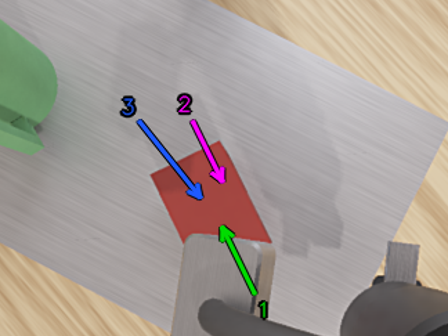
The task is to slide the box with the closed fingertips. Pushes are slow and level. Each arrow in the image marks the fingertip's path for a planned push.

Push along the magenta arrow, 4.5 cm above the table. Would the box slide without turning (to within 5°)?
No
